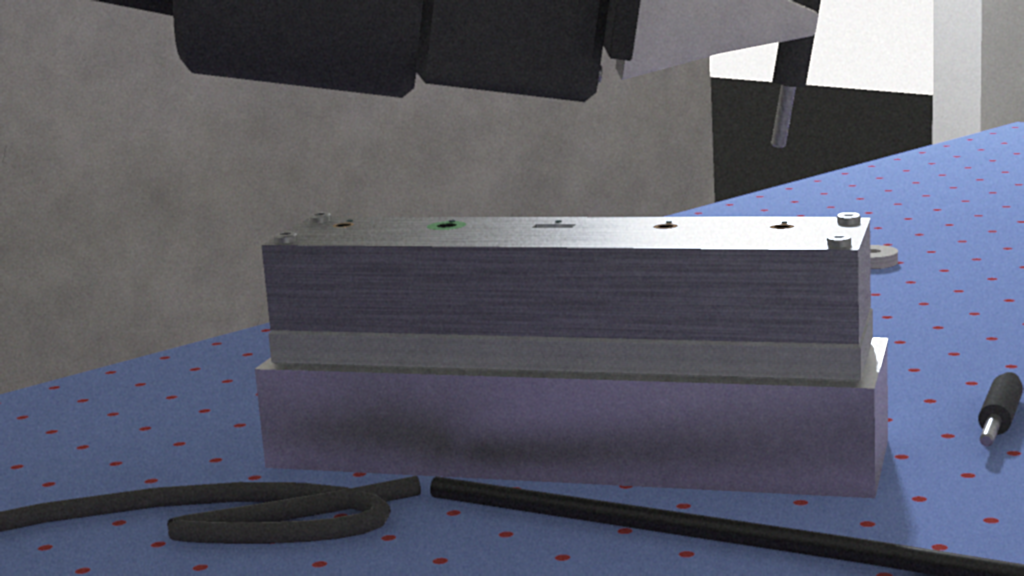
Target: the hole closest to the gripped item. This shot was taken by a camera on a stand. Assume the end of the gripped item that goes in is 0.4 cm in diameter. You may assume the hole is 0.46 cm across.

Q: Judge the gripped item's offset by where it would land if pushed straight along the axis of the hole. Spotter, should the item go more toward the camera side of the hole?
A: Yes

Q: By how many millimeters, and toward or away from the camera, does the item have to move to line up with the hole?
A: 3.6 mm toward the camera.

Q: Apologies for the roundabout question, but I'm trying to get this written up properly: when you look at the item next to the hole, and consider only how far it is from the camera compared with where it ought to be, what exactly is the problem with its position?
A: It's too far from the camera

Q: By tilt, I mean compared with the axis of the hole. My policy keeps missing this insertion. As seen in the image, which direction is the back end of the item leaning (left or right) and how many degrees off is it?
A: Right, 11 degrees

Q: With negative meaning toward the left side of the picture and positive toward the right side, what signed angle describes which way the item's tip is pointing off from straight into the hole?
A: -11°

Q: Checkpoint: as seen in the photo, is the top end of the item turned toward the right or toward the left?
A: right
